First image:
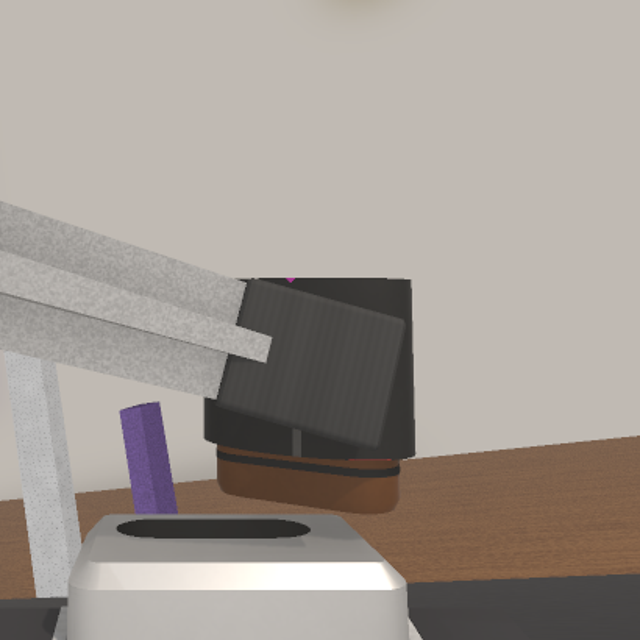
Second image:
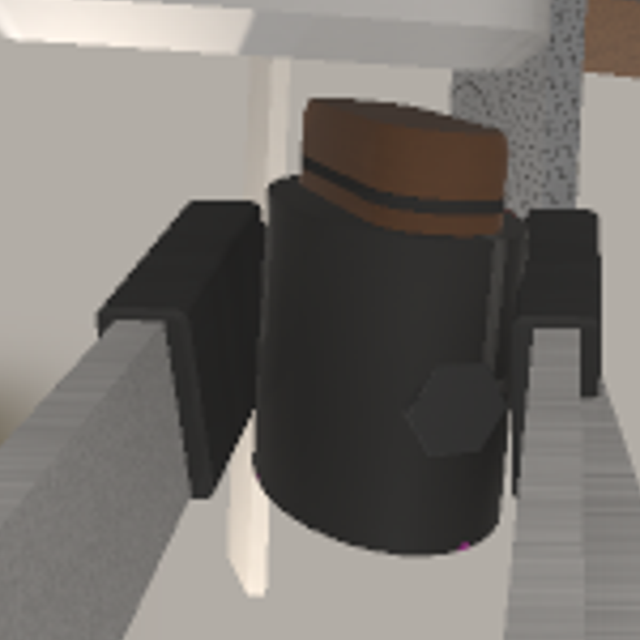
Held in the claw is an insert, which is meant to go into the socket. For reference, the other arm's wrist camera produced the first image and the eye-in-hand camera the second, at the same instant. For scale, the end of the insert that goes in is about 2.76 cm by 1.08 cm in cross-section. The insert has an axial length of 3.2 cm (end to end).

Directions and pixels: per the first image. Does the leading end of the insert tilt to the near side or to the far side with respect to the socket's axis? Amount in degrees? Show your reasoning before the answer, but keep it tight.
If it were straight, the insert would be seen about 79° from end-on
It's seen about 77° from end-on
Its tail end leans 79 - 77 = 2° to the near side, so its leading end points to the far side
Final answer: 2° to the far side
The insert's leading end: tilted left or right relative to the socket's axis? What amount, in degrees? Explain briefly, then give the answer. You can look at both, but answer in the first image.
Leading end at x=304, y=497
30 mm back along its center line: x=302, y=294
If it were straight, that would be at x=298, y=294
The difference has a component of 3.6 px right
At about 6.6 px/mm, that's 3.6 / 6.6 = 0.5 mm
Its tail end leans asin(0.5 / 30) = 1° that way, so its leading end points left
Final answer: 1° left
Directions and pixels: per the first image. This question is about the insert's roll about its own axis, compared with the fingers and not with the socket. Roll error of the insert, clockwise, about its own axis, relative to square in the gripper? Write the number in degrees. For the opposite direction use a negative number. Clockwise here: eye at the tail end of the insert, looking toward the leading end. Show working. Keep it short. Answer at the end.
Across its leading end, its midline runs from x=225, y=485 to x=393, y=509
Square in the fingers, that would run from x=216, y=495 to x=391, y=498
So it's rolled about 30° clockwise
Final answer: 30
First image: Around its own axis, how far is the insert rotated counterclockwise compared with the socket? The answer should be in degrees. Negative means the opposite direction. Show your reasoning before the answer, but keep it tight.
Across its leading end, its midline runs from x=225, y=485 to x=393, y=509
Matched to the socket, that would run from x=216, y=495 to x=391, y=498
So it's rolled about 30° clockwise
Final answer: -30
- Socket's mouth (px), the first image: x=213, y=527
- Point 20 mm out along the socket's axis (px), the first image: x=211, y=389
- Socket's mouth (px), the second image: x=376, y=60
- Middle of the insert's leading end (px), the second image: x=401, y=114
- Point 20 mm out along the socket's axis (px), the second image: x=369, y=335
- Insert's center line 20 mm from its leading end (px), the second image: x=383, y=345
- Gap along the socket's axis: 4.4 mm
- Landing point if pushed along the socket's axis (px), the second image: x=403, y=60
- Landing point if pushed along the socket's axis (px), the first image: x=305, y=528
